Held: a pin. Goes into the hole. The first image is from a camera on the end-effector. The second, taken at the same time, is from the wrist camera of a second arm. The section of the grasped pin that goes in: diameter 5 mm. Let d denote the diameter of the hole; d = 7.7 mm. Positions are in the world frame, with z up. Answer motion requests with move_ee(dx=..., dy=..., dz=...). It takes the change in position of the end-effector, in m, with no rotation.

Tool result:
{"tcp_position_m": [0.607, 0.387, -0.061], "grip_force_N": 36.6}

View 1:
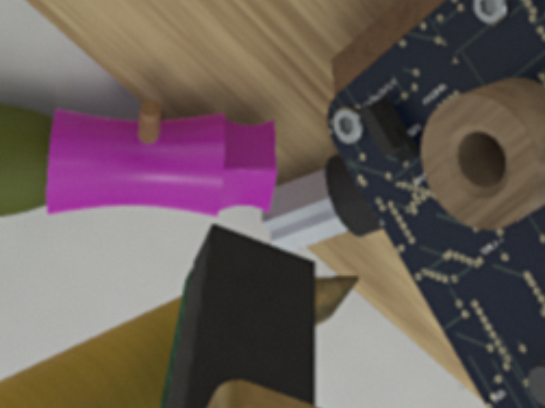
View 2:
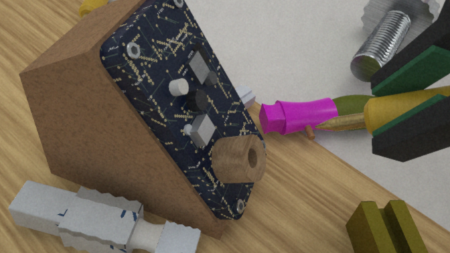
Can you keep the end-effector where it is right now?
move_ee(dx=0.000, dy=0.000, dz=0.000)
